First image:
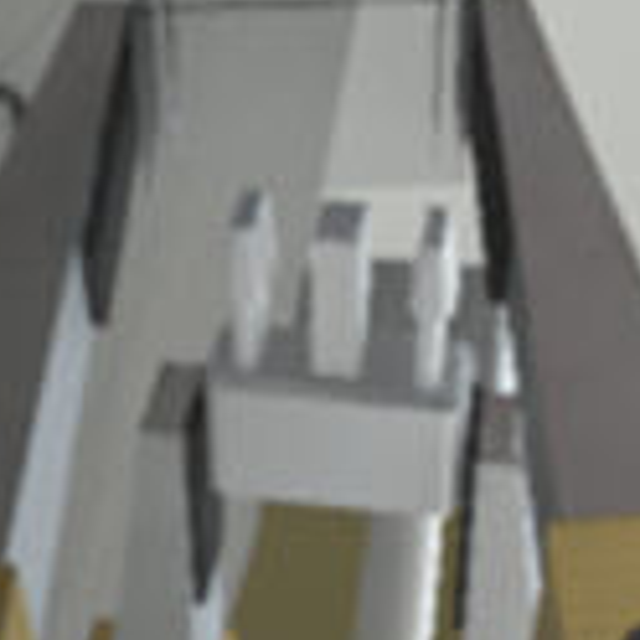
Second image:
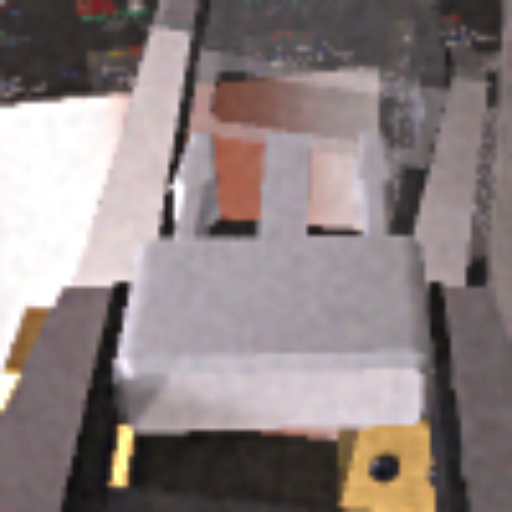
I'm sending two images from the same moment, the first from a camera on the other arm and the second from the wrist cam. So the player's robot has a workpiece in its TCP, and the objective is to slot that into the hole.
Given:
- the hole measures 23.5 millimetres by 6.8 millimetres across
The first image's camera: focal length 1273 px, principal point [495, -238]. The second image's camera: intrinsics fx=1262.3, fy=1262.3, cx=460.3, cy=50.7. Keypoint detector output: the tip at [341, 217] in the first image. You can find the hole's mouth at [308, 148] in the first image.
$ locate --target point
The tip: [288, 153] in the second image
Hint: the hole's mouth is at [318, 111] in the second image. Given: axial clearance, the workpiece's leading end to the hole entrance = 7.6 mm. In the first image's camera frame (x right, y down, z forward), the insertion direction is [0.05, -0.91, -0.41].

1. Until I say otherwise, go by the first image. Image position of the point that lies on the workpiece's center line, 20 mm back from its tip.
[339, 368]

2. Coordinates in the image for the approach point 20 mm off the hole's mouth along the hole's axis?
[311, 307]

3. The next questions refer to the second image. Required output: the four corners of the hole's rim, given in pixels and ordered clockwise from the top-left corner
[217, 68], [427, 103], [413, 151], [209, 119]

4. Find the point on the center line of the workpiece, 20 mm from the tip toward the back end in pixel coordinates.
[281, 276]

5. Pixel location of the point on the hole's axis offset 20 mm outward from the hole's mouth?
[314, 222]

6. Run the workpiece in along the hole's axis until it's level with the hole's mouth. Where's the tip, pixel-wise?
[290, 113]

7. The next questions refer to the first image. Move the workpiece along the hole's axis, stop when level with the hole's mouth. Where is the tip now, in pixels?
[341, 154]

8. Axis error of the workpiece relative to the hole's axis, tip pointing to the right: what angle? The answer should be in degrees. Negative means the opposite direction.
1

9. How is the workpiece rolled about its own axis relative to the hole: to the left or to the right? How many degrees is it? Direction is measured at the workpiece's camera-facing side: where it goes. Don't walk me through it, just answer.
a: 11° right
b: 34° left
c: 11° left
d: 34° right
c

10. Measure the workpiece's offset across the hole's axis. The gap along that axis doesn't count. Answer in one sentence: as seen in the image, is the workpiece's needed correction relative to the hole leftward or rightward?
Its needed correction is leftward.

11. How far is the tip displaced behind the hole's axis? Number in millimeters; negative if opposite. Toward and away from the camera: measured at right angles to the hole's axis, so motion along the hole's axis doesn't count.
-1.0
